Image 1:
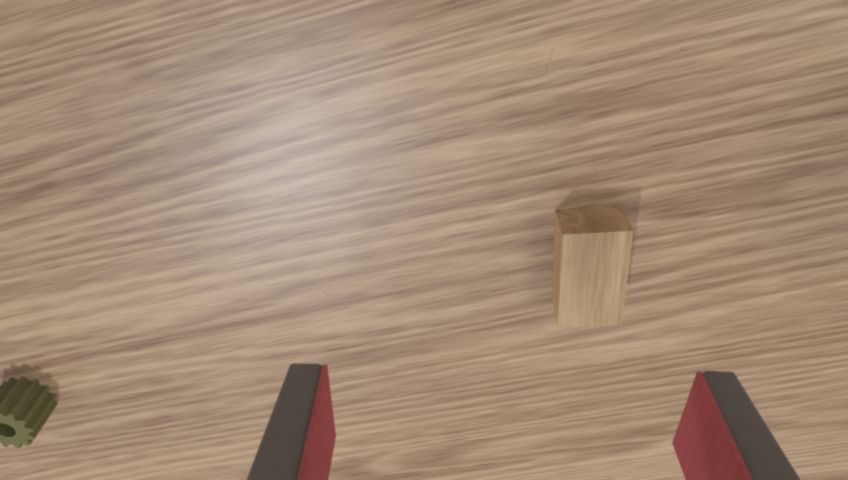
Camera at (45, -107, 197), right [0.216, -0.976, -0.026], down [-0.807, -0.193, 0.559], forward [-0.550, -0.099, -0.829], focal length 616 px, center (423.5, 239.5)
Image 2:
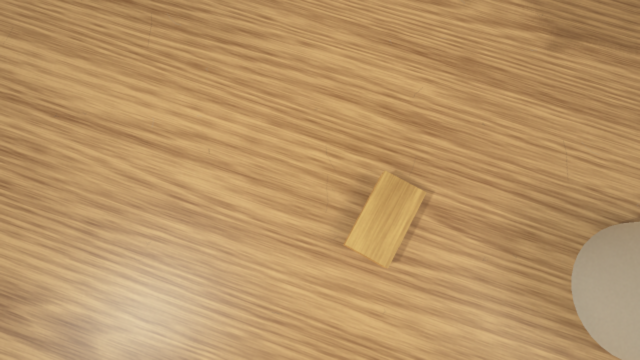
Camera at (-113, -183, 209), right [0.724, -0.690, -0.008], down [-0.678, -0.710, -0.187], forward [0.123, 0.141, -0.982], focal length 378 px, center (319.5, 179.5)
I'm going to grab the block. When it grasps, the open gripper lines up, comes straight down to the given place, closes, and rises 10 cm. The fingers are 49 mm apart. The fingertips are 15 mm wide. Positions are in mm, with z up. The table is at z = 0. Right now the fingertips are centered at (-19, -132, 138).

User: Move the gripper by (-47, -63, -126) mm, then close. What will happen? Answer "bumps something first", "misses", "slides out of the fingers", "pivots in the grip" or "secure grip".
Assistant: secure grip
